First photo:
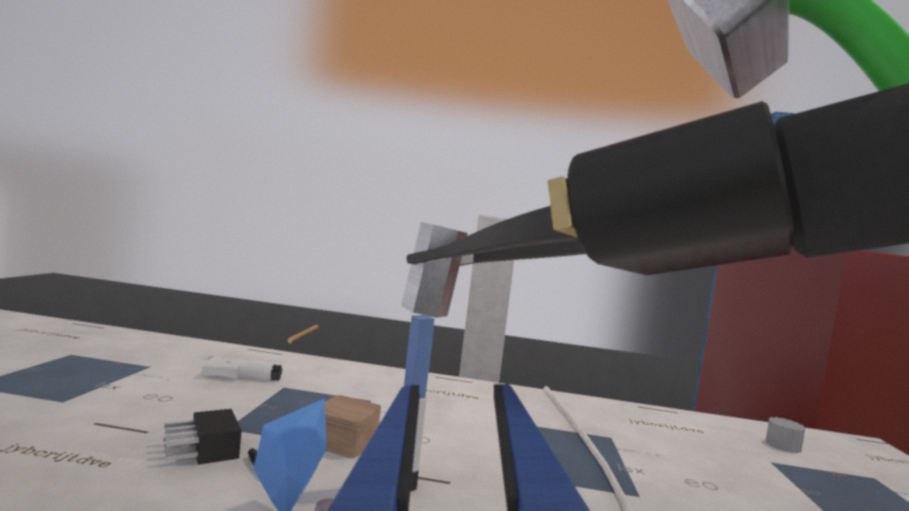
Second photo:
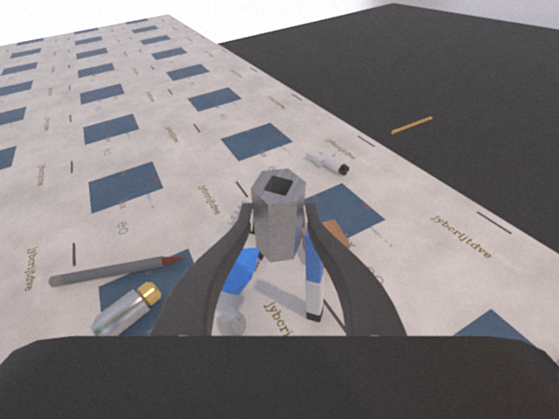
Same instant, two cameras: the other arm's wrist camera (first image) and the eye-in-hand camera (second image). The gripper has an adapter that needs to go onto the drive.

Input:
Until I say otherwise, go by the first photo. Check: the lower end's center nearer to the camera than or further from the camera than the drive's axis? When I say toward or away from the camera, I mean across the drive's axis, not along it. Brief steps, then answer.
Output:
The first photo: lower end at [424, 311], drive at [423, 317]
The second photo: lower end at [278, 244], drive at [314, 231]
Let g be the gap along the axis, d the offset away from the first photo's camera, and s the offset to the right in the first photo
s ≈ 0.4 mm
In the first photo it looks 2.7 mm out along the axis: 0.98 g + 0.2 d = 2.7
In the second photo it looks -18.4 mm across the axis (right is positive): 0.76 d + 0.65 s = -18.4
Solving: g = 7.8 mm, d = -24.6 mm
Answer: nearer
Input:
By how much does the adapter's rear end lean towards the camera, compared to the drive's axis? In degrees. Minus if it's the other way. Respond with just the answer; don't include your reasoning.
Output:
-1
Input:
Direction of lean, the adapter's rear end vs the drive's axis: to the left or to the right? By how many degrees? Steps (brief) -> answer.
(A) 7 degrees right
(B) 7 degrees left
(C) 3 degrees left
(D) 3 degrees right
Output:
Lower end at [424, 311]
30 mm back along its center line: [438, 251]
If it were straight, that would be at [431, 250]
The difference has a component of 7.4 px to the right
At about 2.07 px/mm, that's 7.4 / 2.07 = 3.6 mm
Its rear end leans asin(3.6 / 30) = 7° that way, so its lower end points to the left
Answer: A
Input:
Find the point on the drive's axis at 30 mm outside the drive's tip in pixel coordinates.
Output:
[429, 261]
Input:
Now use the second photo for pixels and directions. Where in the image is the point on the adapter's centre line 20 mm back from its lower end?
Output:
[278, 220]
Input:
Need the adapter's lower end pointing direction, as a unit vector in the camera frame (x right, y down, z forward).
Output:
[0.00, 0.66, 0.75]
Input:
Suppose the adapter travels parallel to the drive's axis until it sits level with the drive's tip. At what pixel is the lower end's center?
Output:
[279, 254]
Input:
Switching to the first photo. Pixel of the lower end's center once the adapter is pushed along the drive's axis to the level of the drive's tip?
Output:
[422, 327]
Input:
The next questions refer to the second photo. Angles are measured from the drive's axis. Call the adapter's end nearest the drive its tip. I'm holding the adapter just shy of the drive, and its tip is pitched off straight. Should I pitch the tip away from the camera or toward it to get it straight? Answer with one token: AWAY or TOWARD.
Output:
TOWARD
